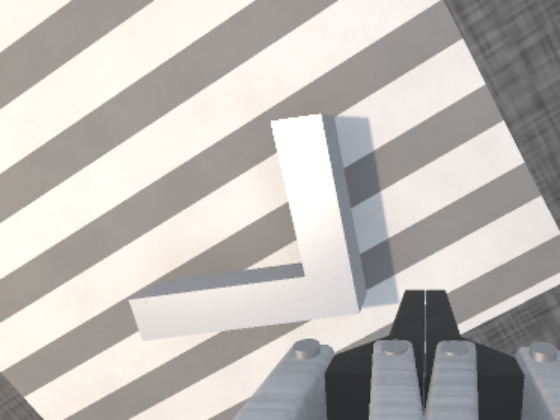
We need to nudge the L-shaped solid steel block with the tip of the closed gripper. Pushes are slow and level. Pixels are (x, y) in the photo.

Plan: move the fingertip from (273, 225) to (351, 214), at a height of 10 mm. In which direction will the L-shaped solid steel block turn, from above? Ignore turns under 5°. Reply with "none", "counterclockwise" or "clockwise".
clockwise
